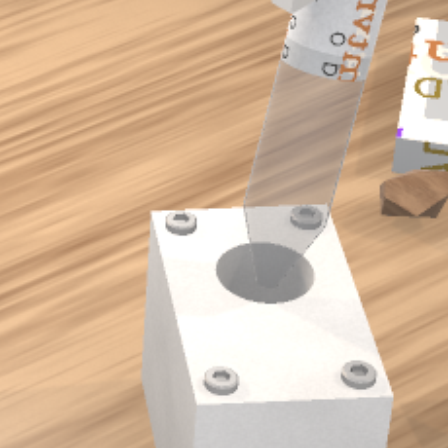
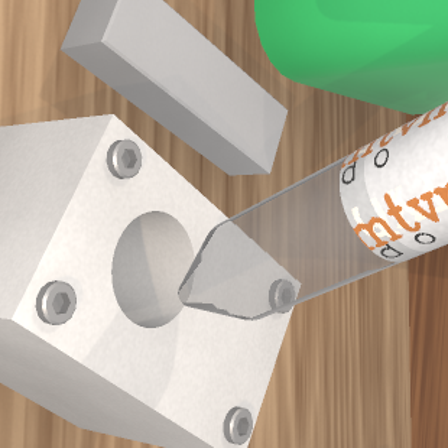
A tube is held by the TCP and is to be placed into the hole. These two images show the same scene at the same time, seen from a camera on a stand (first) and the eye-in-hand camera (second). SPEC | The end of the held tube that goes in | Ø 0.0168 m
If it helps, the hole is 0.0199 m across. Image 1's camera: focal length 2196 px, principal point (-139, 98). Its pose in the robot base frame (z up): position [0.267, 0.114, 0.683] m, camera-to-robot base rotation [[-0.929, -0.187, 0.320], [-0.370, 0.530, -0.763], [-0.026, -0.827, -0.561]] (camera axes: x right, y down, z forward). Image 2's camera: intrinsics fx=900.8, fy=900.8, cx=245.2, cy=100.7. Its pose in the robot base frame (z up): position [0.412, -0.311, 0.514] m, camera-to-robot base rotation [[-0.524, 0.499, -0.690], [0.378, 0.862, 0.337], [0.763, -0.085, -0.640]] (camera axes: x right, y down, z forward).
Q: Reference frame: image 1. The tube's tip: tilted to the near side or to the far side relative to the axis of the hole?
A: near side

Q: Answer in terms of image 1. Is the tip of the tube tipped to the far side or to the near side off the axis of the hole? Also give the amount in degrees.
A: near side, 19°

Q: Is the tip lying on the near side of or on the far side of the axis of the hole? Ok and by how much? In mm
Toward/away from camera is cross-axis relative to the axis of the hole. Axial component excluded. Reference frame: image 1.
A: near side, 7.0 mm

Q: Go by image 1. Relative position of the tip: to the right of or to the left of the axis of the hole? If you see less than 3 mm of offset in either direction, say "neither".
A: neither

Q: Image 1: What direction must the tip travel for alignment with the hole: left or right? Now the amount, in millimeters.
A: left, 0.5 mm

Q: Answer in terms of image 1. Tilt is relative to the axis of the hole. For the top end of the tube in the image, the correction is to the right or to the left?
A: left

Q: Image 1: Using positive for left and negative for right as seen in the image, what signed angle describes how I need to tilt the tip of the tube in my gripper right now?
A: -8°
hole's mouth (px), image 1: (265, 272)
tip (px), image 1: (266, 283)
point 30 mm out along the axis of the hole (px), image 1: (276, 152)
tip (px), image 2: (187, 295)
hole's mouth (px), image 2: (155, 268)
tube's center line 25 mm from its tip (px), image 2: (282, 250)
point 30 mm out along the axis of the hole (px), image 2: (293, 275)
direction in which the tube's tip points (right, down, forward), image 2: [-0.63, 0.42, 0.65]
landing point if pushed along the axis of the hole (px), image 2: (176, 294)
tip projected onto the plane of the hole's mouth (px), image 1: (265, 294)
